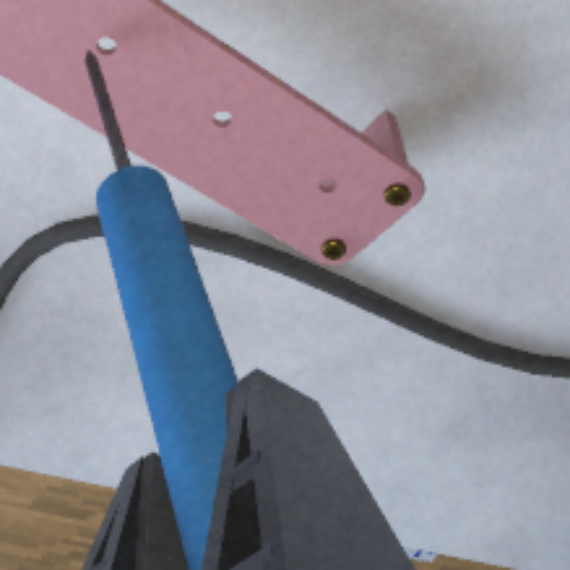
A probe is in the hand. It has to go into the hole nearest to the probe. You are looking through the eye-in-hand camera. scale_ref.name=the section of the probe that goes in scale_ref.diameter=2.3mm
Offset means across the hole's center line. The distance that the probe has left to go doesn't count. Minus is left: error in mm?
-3.0 mm
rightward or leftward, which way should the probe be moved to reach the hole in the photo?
rightward
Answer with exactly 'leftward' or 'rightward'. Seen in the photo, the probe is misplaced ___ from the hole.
leftward
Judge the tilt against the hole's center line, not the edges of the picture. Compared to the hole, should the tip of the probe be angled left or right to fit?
Right.
